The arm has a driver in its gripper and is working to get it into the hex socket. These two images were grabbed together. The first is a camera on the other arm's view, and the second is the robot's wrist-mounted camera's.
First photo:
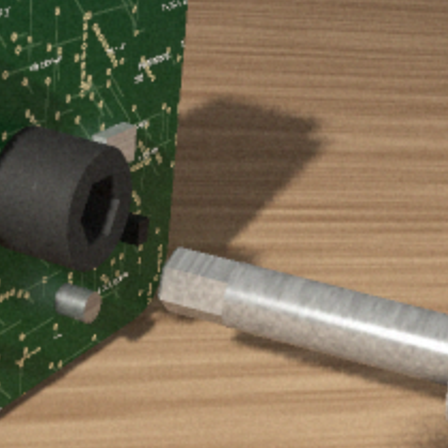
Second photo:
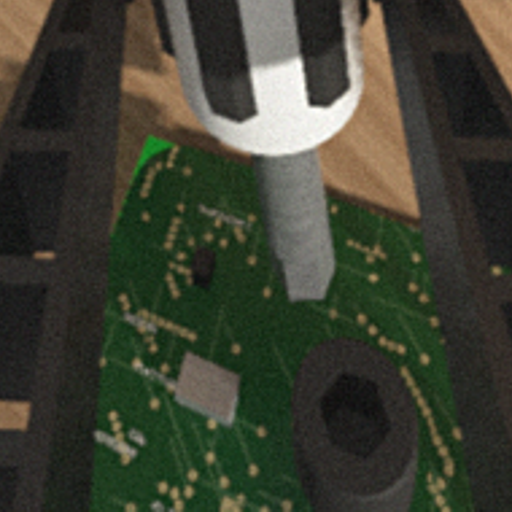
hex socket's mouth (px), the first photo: x=100, y=210
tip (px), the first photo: x=169, y=278
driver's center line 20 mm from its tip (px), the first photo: x=301, y=312
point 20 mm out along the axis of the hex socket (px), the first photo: x=233, y=248
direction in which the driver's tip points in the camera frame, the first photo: [-0.93, -0.26, 0.26]
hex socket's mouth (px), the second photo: x=353, y=412
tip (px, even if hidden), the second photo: x=303, y=269
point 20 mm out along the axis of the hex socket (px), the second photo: x=355, y=335
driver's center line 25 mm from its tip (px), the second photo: x=286, y=163
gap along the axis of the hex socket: 6 mm
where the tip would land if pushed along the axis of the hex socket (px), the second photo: x=304, y=293
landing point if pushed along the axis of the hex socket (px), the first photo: x=131, y=266
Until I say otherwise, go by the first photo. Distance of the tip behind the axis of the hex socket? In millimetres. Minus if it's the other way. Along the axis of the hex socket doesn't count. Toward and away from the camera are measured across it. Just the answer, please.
13
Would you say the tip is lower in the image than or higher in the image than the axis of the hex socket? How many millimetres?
6 mm lower
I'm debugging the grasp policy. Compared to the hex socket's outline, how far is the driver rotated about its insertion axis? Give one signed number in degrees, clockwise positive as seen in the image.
-18.3°
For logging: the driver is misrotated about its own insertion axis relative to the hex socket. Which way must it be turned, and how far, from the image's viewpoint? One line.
clockwise 18.3 degrees
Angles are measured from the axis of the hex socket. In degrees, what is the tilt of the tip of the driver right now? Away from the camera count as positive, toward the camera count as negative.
-4.4°
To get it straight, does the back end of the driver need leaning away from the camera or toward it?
Toward the camera
